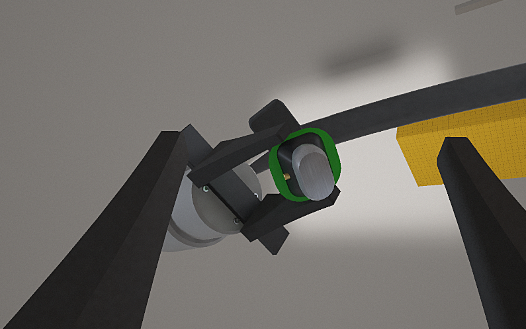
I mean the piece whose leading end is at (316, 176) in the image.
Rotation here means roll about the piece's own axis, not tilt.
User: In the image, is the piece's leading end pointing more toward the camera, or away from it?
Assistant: Toward

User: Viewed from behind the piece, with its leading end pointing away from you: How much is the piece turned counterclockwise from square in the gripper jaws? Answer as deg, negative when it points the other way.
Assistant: 19

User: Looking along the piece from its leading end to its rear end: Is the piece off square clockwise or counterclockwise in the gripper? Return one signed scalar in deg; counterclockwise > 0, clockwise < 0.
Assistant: -19
